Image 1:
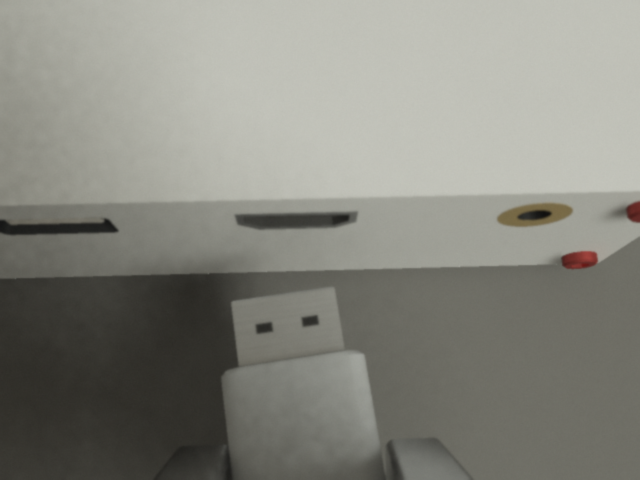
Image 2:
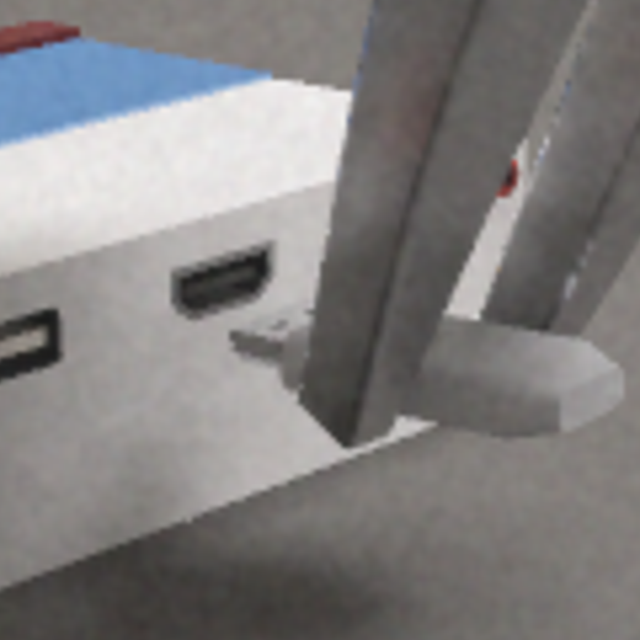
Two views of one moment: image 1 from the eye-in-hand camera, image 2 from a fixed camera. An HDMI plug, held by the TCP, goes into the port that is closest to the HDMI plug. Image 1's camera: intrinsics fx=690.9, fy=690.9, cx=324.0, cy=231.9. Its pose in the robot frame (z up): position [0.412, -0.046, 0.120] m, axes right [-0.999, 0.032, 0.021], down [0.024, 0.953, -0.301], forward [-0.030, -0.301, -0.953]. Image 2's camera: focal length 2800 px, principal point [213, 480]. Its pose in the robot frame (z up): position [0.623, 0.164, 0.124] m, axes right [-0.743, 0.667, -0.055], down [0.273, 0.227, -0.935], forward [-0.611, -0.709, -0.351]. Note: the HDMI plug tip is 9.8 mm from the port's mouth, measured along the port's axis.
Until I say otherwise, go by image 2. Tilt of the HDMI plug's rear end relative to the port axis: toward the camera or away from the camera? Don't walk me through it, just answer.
Away

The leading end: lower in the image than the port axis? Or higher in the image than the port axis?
Lower

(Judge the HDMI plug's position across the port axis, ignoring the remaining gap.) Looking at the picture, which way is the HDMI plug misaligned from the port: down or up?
Down

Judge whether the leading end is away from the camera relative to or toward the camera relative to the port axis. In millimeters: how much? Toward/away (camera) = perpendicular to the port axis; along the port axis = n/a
Toward, 0.4 mm

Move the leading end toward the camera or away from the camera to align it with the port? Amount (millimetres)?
Away, 0.4 mm
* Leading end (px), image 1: [283, 296]
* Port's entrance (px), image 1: [296, 220]
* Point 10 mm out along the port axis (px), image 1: [298, 292]
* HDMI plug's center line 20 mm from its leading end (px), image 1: [304, 446]
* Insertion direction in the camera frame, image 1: [-0.03, -0.95, 0.30]
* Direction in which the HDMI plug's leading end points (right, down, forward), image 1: [-0.16, -0.94, 0.29]
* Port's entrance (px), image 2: [223, 283]
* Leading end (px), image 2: [268, 331]
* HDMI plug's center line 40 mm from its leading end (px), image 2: [554, 391]
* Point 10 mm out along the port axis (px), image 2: [281, 298]
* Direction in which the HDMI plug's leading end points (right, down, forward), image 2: [-0.75, -0.19, 0.63]
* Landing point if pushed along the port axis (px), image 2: [212, 316]
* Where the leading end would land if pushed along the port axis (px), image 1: [282, 229]

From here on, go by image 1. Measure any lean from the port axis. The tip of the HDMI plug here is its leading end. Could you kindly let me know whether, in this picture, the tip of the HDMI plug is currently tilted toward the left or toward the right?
The tip is tilted toward the left.

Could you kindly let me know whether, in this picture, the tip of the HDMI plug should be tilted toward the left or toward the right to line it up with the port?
The tip should be tilted toward the right.
